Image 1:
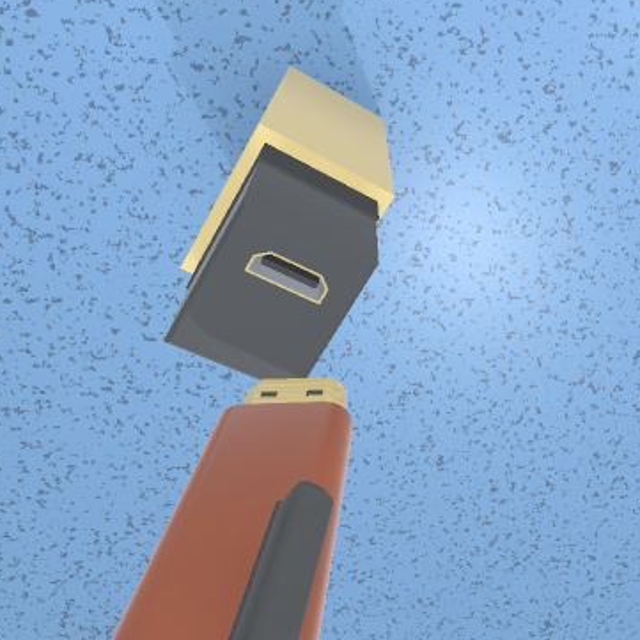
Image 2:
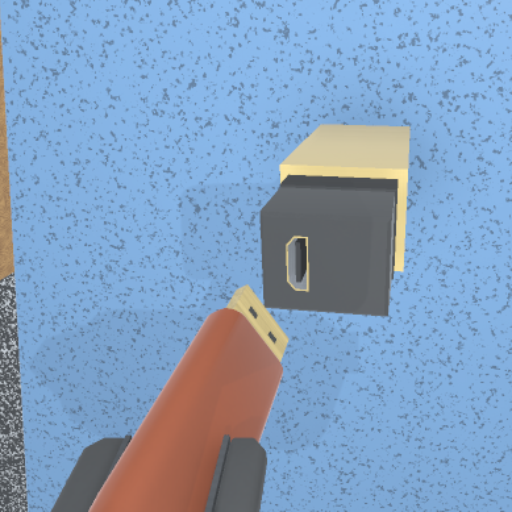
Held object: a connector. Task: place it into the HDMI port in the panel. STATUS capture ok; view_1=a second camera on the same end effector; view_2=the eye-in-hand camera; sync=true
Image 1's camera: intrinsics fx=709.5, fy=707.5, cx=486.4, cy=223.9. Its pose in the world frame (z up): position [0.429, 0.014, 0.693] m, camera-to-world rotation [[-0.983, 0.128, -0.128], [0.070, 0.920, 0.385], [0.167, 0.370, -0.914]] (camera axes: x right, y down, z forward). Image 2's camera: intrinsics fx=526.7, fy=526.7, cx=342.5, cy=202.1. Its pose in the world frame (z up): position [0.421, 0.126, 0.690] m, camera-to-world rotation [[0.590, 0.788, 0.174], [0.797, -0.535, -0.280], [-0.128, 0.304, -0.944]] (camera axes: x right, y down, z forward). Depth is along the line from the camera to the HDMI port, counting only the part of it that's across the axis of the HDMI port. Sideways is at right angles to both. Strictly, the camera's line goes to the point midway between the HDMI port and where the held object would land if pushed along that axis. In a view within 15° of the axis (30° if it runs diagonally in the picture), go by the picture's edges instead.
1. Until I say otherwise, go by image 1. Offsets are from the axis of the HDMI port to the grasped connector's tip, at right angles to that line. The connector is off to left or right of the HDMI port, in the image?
Right

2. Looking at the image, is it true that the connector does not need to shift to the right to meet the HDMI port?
Yes

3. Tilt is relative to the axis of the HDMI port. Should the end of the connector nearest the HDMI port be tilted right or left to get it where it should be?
left

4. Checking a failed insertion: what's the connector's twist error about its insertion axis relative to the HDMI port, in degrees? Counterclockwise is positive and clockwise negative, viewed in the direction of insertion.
32°

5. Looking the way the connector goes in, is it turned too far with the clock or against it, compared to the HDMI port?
Against it

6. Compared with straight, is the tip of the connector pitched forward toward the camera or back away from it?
The tip is pitched back away from the camera.

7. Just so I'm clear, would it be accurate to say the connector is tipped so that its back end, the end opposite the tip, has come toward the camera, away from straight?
Yes

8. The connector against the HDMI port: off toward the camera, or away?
away

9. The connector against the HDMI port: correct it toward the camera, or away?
toward the camera

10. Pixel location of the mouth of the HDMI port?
(289, 275)

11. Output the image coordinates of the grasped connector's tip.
(298, 391)

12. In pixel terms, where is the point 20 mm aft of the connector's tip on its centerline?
(269, 481)

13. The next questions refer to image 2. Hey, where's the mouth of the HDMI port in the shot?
(297, 263)

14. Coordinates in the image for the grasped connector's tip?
(259, 315)

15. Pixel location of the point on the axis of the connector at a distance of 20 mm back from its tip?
(224, 391)

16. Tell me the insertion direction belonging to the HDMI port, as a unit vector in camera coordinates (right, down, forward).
[0.13, -0.30, 0.94]

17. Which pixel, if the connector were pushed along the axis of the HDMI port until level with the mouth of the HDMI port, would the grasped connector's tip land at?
(296, 247)

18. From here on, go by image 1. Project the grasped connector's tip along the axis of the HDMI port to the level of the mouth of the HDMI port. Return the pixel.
(311, 285)
